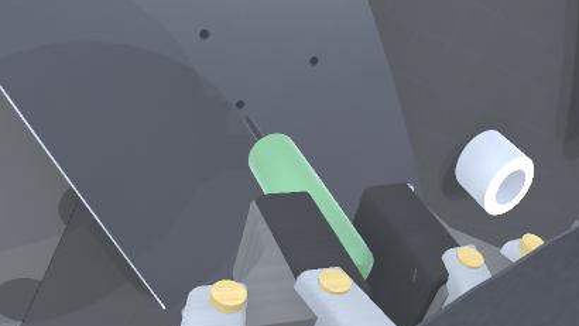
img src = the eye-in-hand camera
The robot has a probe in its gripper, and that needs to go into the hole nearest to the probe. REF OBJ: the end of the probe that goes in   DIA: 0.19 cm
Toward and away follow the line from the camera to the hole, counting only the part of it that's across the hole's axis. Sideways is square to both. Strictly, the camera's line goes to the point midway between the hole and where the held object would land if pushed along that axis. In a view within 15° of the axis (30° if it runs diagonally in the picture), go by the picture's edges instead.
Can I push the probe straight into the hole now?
Yes. It's lined up and straight, so guide it straight in.
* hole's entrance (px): (240, 104)
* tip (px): (245, 115)
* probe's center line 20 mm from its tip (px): (275, 160)
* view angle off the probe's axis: 35°
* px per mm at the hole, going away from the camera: 3.4
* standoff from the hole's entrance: 0.43 cm
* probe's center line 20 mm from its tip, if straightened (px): (275, 160)
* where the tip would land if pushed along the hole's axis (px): (239, 107)
